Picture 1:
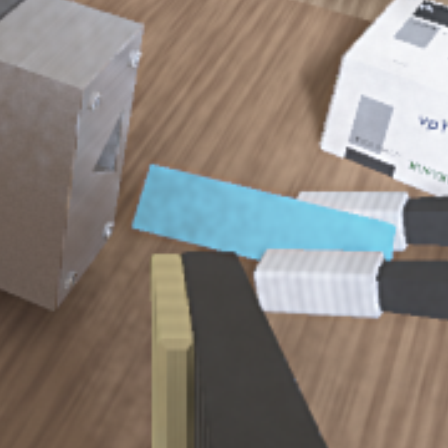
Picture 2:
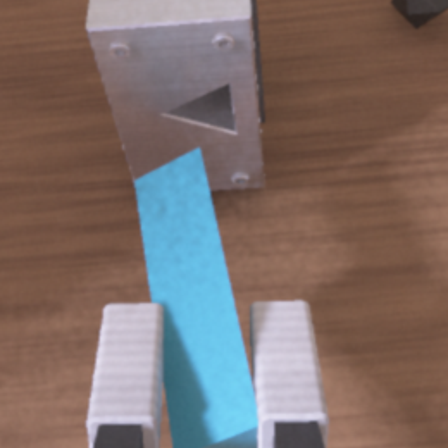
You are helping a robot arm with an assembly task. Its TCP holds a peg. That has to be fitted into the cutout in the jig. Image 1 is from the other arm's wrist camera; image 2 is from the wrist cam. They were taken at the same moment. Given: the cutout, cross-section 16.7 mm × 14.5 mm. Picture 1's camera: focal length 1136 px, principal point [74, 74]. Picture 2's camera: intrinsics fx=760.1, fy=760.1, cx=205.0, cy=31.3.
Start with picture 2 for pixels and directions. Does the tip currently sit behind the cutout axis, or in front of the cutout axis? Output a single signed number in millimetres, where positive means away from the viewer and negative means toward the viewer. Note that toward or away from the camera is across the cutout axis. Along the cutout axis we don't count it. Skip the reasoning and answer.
6.2
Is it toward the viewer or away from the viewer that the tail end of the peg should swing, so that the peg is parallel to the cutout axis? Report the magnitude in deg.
1° away
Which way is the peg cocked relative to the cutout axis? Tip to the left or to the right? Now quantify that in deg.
10° left
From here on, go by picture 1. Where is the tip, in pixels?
[141, 205]
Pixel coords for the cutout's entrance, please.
[110, 151]
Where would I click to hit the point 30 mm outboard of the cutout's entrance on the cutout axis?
[238, 198]
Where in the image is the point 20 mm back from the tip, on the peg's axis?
[232, 228]
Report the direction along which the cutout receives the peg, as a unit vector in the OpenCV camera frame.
[-0.89, -0.31, 0.32]
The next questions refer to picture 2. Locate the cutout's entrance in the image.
[209, 111]
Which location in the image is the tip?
[178, 173]
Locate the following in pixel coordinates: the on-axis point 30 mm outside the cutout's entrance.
[212, 242]
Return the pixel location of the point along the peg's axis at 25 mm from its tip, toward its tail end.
[200, 286]
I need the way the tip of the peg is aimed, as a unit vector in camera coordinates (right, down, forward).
[-0.18, -0.70, 0.69]
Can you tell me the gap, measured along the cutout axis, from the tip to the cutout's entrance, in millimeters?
11.2
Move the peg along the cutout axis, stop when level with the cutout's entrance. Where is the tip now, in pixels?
[179, 129]
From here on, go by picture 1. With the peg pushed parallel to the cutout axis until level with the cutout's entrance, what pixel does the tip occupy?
[93, 187]
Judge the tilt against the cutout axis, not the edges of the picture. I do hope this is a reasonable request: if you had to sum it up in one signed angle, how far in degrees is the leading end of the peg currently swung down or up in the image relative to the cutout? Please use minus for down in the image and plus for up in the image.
-6°
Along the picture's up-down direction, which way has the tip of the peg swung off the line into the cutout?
Downward
